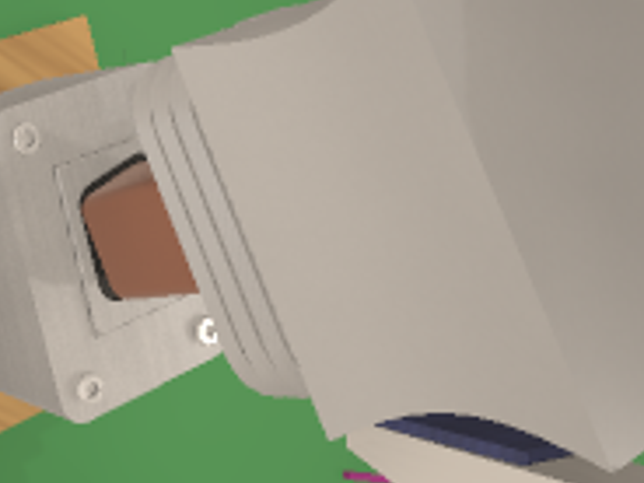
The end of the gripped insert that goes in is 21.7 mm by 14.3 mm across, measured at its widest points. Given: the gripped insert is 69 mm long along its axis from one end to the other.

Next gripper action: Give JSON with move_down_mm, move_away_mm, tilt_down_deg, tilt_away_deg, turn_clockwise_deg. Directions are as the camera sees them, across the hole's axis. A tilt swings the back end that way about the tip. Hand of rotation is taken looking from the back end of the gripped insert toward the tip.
{"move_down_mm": -0.9, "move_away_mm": 2.3, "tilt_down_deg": 10, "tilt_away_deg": 5, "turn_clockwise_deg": 0}

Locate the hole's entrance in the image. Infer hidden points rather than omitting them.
x=128, y=232

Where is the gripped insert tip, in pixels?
x=130, y=237

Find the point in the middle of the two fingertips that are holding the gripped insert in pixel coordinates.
x=369, y=173

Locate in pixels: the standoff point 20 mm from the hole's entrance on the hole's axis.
x=224, y=240

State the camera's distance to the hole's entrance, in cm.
15.4 cm

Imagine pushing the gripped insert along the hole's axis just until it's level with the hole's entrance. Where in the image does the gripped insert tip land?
x=117, y=236

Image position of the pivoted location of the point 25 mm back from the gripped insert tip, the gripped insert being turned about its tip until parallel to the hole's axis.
x=257, y=250
